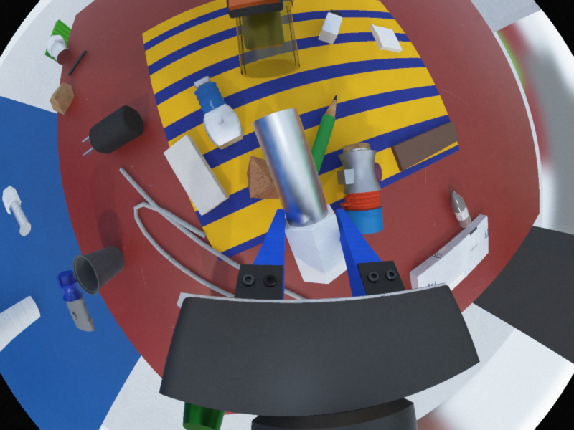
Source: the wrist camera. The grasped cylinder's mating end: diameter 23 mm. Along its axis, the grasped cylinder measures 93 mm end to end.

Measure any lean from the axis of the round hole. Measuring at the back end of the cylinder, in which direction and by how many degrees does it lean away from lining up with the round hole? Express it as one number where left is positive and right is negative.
-12°
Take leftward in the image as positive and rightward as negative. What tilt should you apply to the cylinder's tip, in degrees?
-12°
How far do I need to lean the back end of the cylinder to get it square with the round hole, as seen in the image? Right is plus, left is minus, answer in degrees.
-12°
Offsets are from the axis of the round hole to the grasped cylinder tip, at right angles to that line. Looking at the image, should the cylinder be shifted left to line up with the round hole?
No
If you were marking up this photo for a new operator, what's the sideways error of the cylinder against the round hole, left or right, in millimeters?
Left, 1 mm
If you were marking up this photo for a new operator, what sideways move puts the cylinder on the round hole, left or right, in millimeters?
Right, 1 mm
